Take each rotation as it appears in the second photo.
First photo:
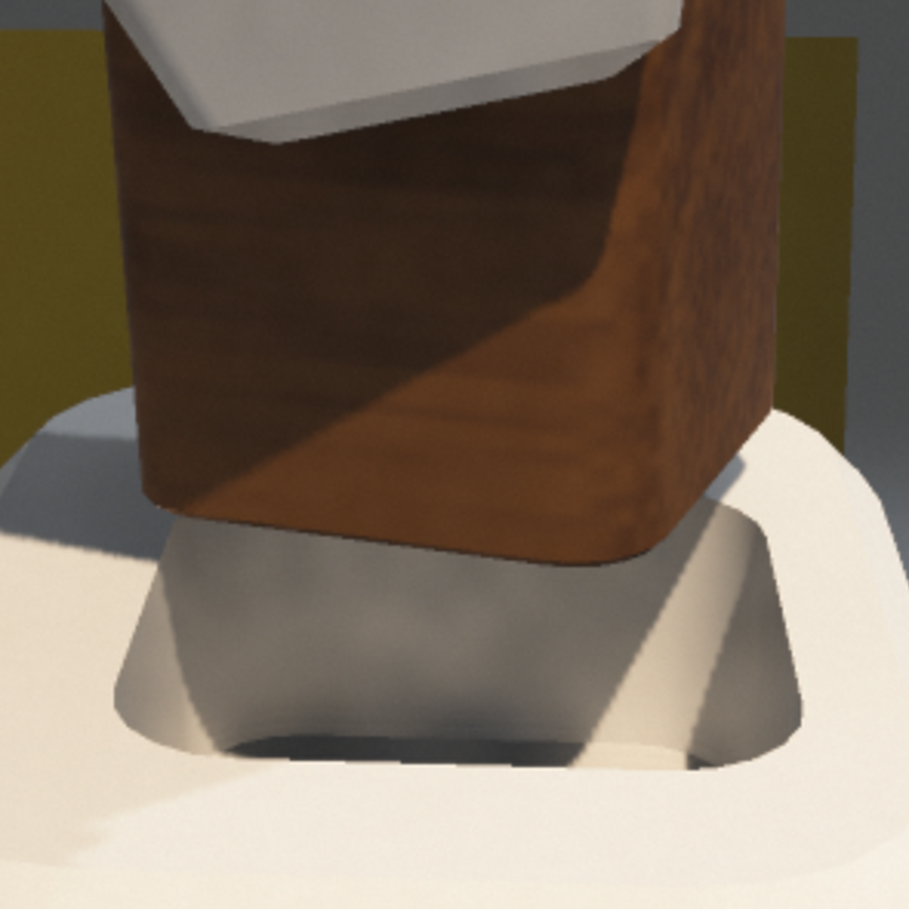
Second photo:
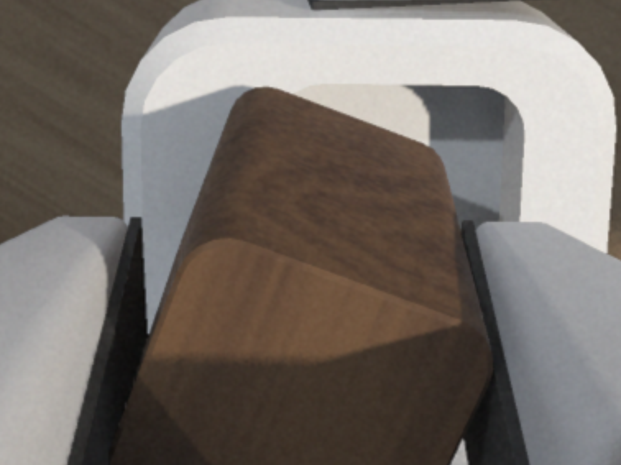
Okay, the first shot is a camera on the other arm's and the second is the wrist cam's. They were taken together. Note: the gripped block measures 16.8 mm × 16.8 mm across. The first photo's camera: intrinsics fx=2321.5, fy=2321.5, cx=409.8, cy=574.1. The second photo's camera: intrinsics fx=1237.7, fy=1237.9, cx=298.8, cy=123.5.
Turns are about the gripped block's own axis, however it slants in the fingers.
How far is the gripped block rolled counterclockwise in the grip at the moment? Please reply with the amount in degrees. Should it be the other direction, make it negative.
-20

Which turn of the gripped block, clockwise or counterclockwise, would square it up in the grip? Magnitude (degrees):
20 degrees counterclockwise
